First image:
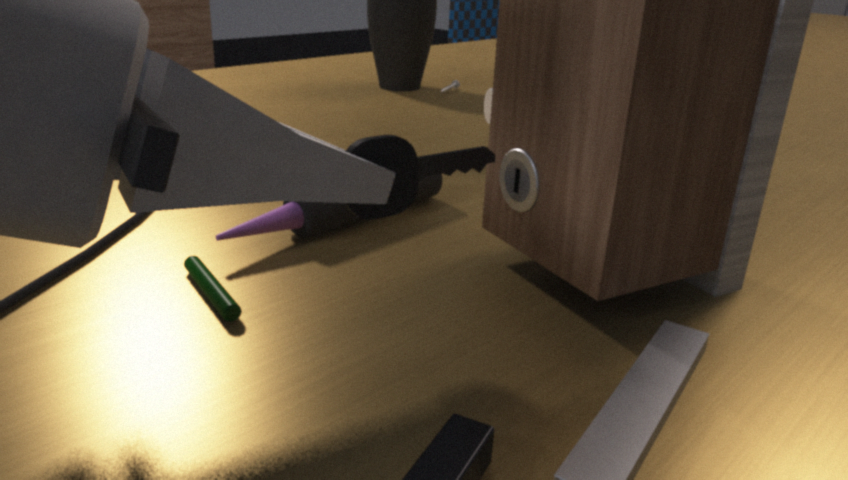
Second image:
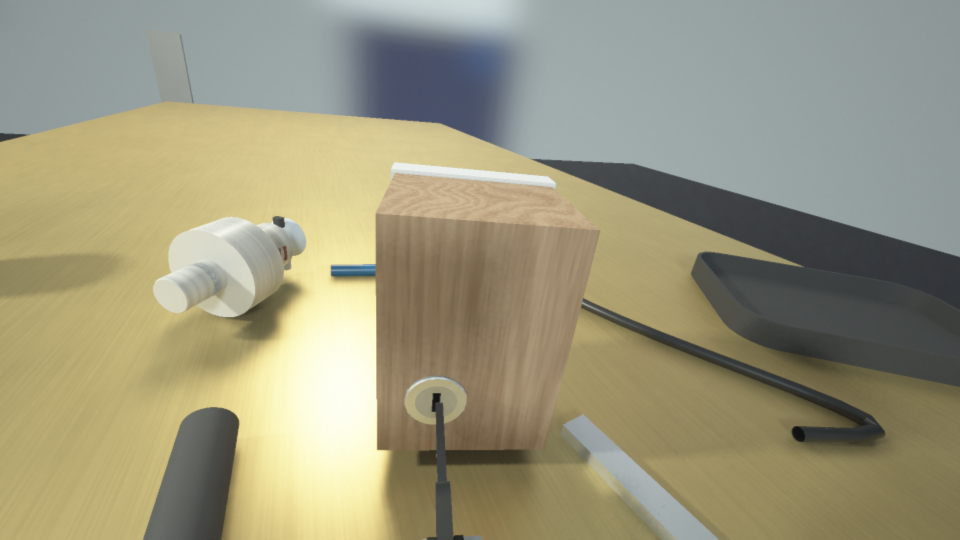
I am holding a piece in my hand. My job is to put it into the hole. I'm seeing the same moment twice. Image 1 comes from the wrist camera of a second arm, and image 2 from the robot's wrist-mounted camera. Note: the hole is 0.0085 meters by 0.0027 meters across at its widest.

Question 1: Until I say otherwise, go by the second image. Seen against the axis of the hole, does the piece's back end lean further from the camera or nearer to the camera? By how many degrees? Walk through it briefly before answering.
Tip at [439, 405]
30 mm back along its center line: [442, 505]
If it were straight, that would be at [439, 503]
The difference has a component of 2.5 px further from the camera
At about 2.8 px/mm, that's 2.5 / 2.8 = 0.9 mm
Its back end leans asin(0.9 / 30) = 2° that way, so its tip points nearer to the camera
So: 2° further
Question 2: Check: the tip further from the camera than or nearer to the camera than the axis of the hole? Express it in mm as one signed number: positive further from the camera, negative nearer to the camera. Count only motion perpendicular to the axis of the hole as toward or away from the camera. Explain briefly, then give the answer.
The second image: tip at [439, 405], hole at [436, 402]
The first image: tip at [493, 157], hole at [517, 180]
Let g be the gap along the axis, d the offset away from the second image's camera, and s the offset to the right in the second image
s ≈ 1.0 mm
In the second image it looks 0.9 mm out along the axis: 0.7 g + 0.72 d = 0.9
In the first image it looks -8.2 mm across the axis (down is positive): 0.95 d + 0.32 s = -8.2
Solving: g = 10.5 mm, d = -9.0 mm
So: -9.0
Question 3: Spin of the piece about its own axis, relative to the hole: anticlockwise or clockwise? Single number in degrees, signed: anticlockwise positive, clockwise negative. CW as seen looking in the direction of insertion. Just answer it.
4
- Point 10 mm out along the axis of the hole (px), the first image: [491, 184]
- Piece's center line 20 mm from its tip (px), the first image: [438, 167]
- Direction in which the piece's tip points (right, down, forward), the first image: [0.86, -0.20, 0.47]
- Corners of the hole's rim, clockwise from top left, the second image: [432, 392], [441, 392], [439, 412], [431, 412]
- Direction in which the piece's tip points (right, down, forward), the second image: [-0.12, -0.46, 0.88]
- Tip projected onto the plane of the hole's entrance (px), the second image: [439, 381]
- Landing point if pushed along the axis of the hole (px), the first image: [520, 154]
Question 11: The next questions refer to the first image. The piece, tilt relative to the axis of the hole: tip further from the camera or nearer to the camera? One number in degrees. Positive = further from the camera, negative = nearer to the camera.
1
